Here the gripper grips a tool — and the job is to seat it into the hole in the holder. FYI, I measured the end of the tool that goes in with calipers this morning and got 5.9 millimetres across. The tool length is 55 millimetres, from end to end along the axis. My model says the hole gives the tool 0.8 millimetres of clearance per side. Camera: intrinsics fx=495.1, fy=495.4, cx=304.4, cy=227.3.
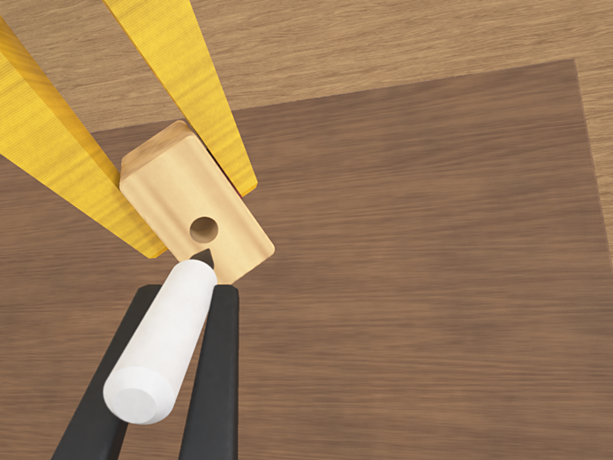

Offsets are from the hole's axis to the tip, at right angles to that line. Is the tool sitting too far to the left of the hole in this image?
Yes
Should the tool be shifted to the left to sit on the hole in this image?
No
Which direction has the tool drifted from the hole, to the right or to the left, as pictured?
It has drifted to the left.
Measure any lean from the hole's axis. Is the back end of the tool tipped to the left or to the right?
left
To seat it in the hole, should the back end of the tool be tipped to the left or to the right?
right
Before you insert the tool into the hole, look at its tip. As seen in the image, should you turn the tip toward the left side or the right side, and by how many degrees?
The left side, 18 degrees
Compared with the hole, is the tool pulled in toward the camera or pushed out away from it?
Pushed out
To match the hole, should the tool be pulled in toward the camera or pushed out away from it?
Pulled in
